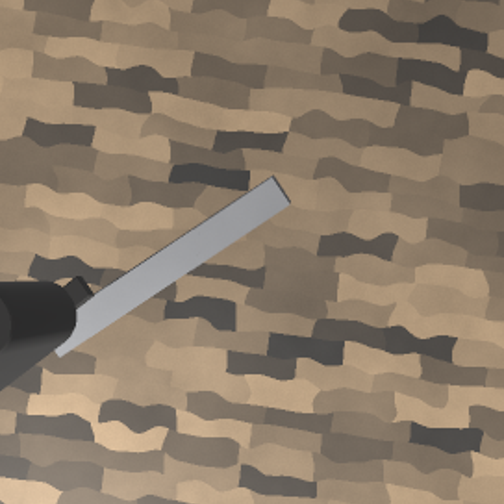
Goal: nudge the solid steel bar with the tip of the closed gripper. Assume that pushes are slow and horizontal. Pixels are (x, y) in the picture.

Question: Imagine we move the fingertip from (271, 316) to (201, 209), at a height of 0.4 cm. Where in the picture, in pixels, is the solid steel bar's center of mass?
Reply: (169, 263)

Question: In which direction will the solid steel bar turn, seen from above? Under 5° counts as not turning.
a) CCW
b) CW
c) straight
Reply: a
